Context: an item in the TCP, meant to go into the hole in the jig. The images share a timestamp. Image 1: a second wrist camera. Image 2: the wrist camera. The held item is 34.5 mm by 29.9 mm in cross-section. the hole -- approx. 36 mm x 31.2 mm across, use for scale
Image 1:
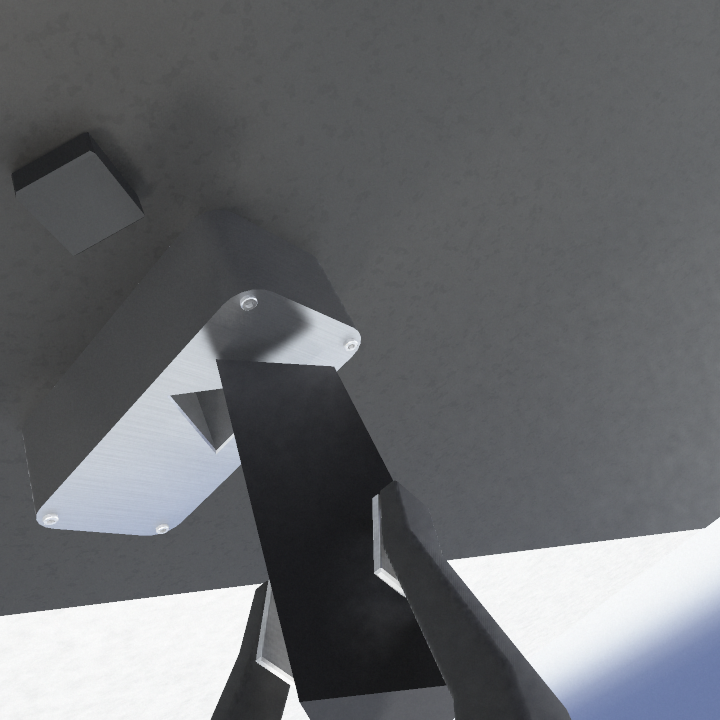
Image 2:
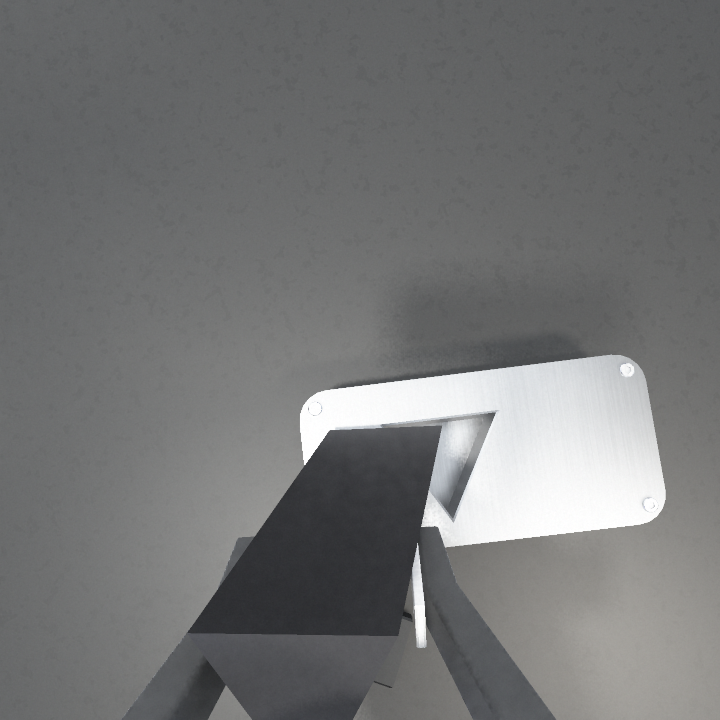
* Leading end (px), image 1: [270, 392]
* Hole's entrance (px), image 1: [226, 411]
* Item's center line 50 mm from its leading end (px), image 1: [309, 505]
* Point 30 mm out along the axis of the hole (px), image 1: [257, 492]
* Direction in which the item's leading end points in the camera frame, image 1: [-0.28, -0.48, 0.83]
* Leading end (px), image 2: [387, 459]
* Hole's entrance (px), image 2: [444, 452]
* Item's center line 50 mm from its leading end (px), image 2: [359, 531]
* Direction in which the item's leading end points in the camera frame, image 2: [0.17, -0.21, 0.96]
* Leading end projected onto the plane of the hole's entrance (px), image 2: [388, 459]
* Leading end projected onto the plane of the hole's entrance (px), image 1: [262, 373]
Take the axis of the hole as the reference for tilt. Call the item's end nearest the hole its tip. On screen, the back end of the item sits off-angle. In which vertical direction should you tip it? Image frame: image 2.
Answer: Up
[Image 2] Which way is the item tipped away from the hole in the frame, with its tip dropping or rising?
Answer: rising
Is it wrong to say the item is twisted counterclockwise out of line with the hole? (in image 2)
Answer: Yes
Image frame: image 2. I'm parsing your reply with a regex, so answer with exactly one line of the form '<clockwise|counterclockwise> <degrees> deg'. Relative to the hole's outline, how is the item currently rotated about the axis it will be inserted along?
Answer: clockwise 3.5 deg
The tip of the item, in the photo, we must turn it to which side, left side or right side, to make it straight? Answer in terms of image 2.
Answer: left
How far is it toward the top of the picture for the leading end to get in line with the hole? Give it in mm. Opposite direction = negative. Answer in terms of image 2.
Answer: 2.2
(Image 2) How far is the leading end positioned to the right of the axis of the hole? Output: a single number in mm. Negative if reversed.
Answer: -17.6
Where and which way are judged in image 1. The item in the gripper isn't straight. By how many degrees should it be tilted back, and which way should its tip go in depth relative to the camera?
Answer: 20.8°, tip toward the camera
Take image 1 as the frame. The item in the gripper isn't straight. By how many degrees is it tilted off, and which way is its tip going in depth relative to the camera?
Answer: 20.8°, tip away from the camera
